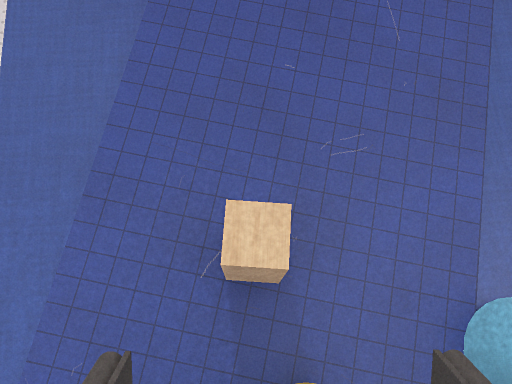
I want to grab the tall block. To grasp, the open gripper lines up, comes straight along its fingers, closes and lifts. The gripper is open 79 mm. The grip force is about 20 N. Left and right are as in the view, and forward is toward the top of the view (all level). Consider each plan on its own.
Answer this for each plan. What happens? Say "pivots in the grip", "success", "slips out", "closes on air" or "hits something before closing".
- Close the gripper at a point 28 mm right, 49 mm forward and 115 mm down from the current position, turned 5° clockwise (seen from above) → hits something before closing
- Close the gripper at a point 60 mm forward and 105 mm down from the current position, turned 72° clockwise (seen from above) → success
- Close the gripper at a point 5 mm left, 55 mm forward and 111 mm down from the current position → success
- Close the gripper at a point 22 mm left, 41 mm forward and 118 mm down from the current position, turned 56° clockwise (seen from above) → slips out
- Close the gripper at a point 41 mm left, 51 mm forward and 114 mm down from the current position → hits something before closing
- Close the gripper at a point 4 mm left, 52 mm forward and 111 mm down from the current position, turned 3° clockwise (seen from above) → success
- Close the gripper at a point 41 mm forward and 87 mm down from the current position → closes on air
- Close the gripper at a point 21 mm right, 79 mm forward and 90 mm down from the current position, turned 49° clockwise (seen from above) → closes on air
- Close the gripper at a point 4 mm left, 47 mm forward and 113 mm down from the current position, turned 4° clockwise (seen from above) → success
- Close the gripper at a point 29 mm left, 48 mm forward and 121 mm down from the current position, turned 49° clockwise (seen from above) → slips out
